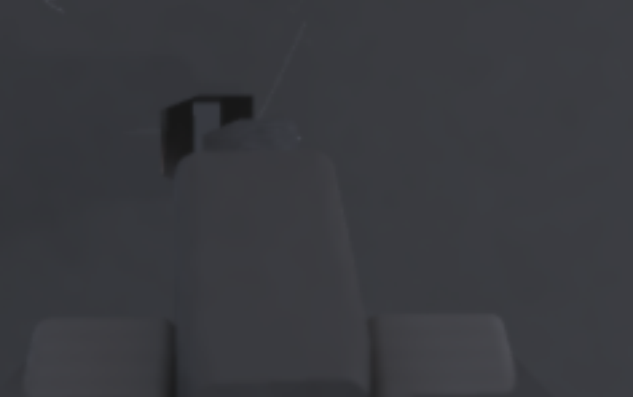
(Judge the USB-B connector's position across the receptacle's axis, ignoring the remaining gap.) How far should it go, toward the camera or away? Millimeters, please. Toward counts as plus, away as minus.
-1 mm
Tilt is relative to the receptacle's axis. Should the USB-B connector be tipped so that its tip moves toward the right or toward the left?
Its tip should move toward the right.
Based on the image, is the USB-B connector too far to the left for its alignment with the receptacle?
No
